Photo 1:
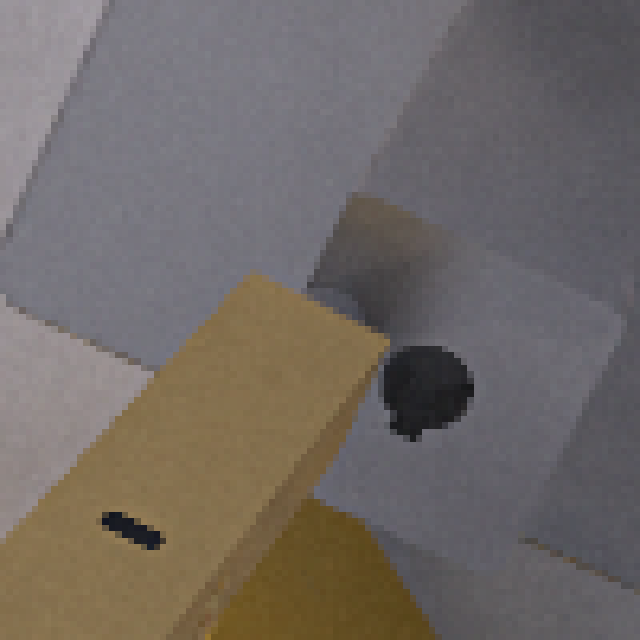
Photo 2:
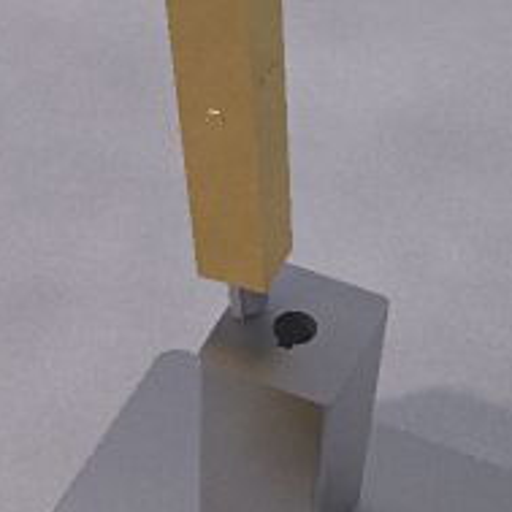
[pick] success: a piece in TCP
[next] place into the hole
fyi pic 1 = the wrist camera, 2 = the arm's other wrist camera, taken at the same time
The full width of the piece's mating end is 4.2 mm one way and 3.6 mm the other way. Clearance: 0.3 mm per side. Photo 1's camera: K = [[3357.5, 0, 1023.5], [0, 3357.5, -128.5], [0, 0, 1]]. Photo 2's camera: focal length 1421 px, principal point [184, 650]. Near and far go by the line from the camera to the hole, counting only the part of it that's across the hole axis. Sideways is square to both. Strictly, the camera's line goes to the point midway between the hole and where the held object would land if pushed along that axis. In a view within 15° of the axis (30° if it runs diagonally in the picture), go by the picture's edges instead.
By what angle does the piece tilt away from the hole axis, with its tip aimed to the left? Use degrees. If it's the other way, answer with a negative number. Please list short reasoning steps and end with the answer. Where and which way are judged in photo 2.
Tip at [248, 301]
20 mm back along its center line: [233, 116]
If it were straight, that would be at [254, 121]
The difference has a component of 21.2 px to the left
At about 12.4 px/mm, that's 21.2 / 12.4 = 1.7 mm
Its back end leans asin(1.7 / 20) = 5° that way, so its tip points to the right
=> -5
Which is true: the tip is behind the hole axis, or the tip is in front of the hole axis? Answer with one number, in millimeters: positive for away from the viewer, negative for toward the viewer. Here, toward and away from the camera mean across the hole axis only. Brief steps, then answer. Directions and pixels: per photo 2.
Photo 2: tip at [248, 301], hole at [294, 327]
Photo 1: tip at [326, 324], hole at [426, 387]
Let g be the gap along the axis, d the offset away from photo 2's camera, and s the offset to the right in photo 2
s ≈ -4.4 mm
In photo 2 it looks 2.2 mm out along the axis: 0.69 g + 0.72 d + 0.02 s = 2.2
In photo 1 it looks -0.8 mm out along the axis: 0.45 g - 0.84 d - 0.31 s = -0.8
Solving: g = 0.4 mm, d = 2.8 mm
=> 2.8
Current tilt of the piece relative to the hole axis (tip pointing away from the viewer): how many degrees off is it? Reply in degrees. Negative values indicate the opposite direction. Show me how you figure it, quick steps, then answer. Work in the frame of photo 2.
If it were straight, the piece would be seen about 45° from end-on
It's seen about 47° from end-on
Its back end leans 47 - 45 = 2° away from the viewer, so its tip points toward the viewer
=> -2
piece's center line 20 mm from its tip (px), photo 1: [171, 514]
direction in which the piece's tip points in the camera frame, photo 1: [0.10, -0.23, 0.97]
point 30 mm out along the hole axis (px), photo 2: [316, 39]
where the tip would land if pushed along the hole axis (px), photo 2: [248, 303]
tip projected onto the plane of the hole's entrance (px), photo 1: [328, 321]
